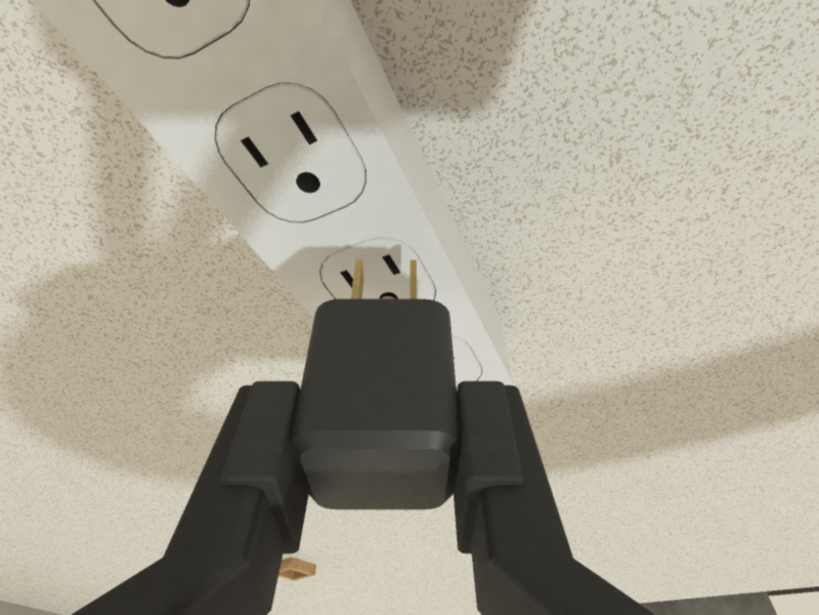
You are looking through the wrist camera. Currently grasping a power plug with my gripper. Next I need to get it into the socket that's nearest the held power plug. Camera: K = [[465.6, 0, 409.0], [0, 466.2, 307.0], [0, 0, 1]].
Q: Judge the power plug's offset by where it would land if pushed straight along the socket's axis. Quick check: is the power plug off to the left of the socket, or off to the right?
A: It's off to the right.
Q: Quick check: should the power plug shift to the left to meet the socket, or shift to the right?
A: It should shift to the left.
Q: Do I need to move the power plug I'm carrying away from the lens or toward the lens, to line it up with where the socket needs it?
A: I need to move it away from the lens.
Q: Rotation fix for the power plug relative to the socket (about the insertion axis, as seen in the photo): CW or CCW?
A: CCW
